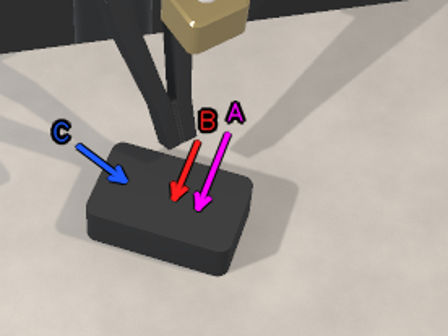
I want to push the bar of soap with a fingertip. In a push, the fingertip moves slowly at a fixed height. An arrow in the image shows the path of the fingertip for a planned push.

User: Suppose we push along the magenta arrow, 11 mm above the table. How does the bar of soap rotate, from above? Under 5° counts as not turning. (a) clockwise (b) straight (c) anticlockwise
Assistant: a
